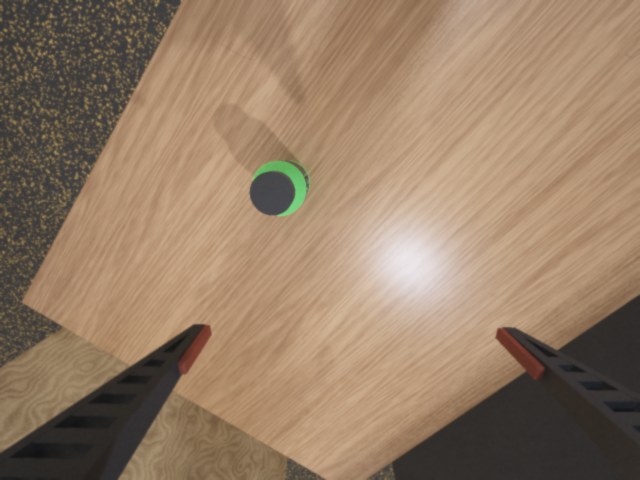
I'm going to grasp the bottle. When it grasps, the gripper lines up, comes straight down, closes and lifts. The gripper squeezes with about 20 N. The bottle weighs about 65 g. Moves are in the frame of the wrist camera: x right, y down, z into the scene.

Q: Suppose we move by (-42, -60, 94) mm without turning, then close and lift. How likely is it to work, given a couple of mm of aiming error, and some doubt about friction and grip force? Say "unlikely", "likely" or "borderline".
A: borderline

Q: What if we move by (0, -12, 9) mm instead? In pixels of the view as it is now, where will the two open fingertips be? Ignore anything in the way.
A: (221, 292) and (480, 294)

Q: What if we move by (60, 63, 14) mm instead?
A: (368, 465) and (616, 470)
